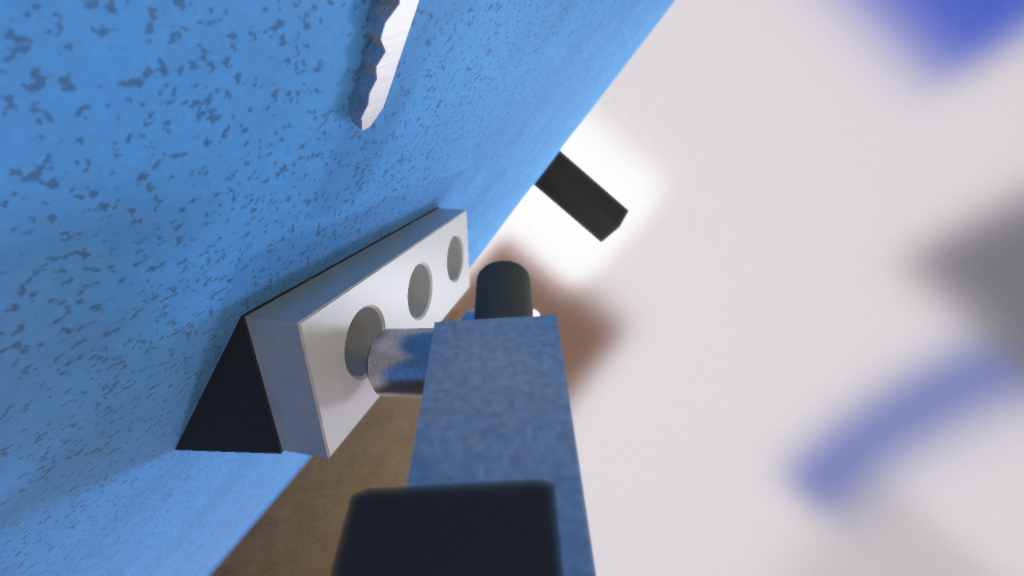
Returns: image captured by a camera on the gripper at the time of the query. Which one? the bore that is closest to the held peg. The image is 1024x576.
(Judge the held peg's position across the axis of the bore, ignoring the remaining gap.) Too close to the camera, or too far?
Too far.
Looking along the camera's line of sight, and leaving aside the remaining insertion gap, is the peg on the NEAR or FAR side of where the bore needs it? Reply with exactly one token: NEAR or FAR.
FAR
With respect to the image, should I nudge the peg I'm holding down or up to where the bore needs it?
up
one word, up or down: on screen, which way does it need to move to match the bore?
up
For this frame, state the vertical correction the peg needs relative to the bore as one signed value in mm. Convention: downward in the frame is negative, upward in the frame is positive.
+4.5 mm
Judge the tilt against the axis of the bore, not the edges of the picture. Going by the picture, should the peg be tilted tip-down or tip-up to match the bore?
tip-up
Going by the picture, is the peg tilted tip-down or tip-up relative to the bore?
tip-down
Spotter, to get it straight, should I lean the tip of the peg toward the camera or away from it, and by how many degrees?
Toward the camera, 7°
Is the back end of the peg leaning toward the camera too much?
Yes
